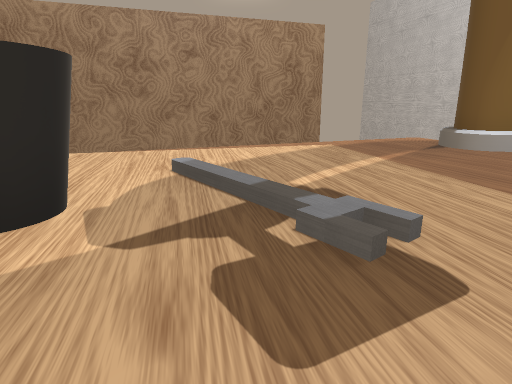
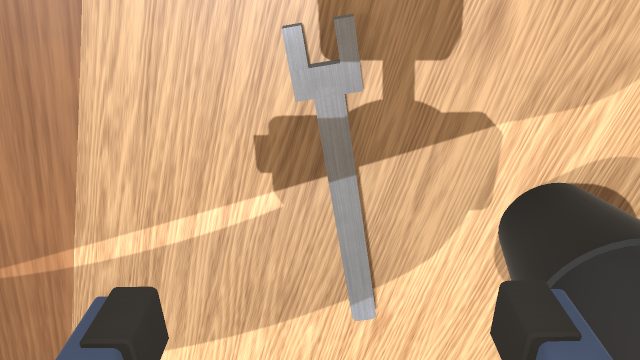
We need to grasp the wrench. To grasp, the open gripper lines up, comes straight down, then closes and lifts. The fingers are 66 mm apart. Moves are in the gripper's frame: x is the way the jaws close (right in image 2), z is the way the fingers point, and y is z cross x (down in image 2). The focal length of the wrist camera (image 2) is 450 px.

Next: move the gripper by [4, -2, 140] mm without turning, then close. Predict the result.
The fingers miss it, and close on air.
